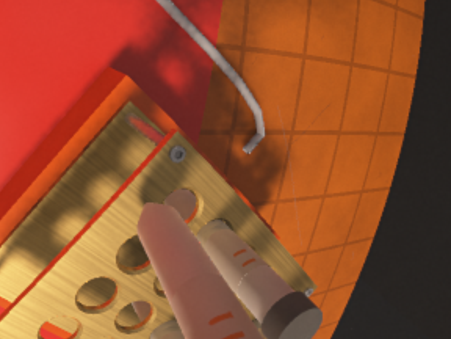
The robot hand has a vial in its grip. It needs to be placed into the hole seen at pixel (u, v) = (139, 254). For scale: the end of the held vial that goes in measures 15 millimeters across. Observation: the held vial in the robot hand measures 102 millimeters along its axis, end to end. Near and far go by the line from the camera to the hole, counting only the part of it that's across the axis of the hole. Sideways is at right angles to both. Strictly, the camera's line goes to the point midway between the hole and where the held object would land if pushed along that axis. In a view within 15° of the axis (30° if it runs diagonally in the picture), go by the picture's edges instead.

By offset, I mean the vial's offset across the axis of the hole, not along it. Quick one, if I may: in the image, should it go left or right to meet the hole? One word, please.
left

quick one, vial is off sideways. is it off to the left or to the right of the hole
to the right

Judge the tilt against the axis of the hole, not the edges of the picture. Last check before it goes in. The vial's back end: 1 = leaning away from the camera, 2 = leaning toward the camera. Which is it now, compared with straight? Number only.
2

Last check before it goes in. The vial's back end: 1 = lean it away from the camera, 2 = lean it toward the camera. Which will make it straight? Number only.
1

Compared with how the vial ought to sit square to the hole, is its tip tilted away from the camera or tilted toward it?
Away from the camera

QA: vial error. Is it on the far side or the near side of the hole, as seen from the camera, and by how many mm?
Near side, 15 mm

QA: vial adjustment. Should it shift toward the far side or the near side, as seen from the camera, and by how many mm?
Far side, 15 mm

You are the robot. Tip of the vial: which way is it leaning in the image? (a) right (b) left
a

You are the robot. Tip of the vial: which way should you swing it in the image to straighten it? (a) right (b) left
b
